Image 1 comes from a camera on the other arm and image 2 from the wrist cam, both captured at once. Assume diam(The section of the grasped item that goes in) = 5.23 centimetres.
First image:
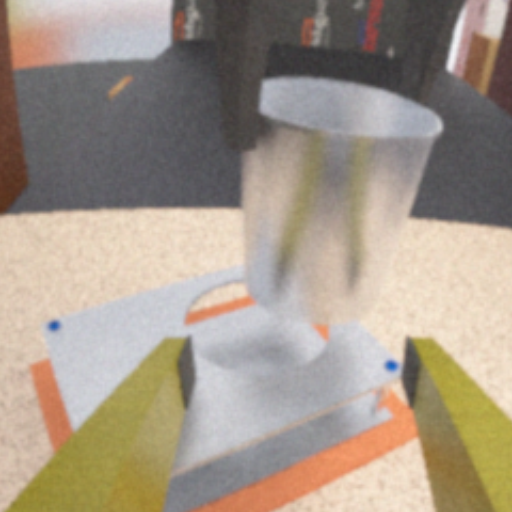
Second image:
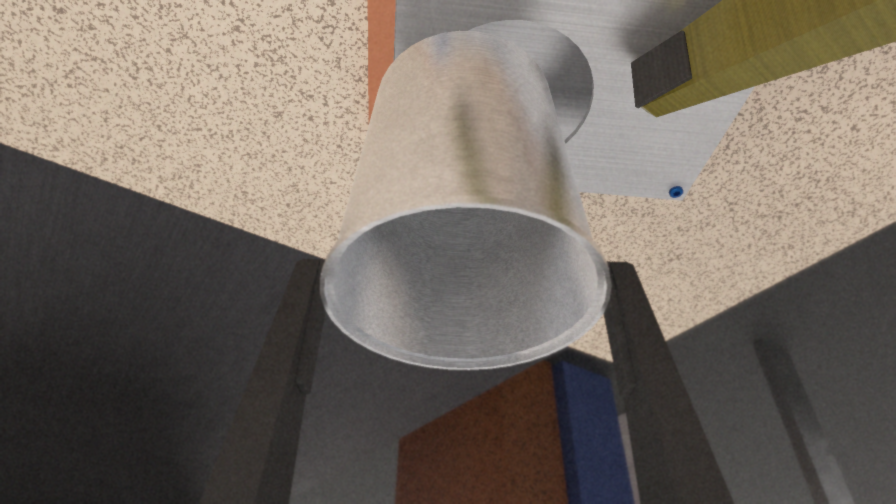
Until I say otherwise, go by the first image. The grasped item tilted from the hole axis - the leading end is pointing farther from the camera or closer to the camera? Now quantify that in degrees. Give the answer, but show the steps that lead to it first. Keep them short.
Leading end at (312, 279)
50 mm back along its center line: (332, 156)
If it were straight, that would be at (330, 156)
The difference has a component of 0.0 px farther from the camera
At about 1.09 px/mm, that's 0.0 / 1.09 = 0.0 mm
Its back end leans asin(0.0 / 50) = 0° that way
So: 0°
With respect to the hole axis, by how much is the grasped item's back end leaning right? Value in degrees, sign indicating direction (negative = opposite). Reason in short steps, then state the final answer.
Leading end at (312, 279)
50 mm back along its center line: (332, 156)
If it were straight, that would be at (330, 156)
The difference has a component of 1.6 px right
At about 3.1 px/mm, that's 1.6 / 3.1 = 0.5 mm
Its back end leans asin(0.5 / 50) = 1° that way, so its leading end points left
So: 1
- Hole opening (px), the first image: (257, 321)
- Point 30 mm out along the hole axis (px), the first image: (261, 259)
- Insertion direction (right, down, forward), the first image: [-0.10, 0.70, 0.70]
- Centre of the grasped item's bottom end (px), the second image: (463, 112)
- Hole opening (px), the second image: (506, 102)
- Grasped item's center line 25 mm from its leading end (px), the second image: (463, 168)
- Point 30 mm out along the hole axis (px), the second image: (511, 160)
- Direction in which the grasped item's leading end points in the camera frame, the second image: [0.02, -0.77, 0.63]
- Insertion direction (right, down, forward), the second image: [0.01, -0.78, 0.63]
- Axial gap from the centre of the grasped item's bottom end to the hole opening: 22.9 mm
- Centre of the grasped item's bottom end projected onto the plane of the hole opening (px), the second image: (462, 70)
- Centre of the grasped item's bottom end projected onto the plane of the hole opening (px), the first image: (305, 325)
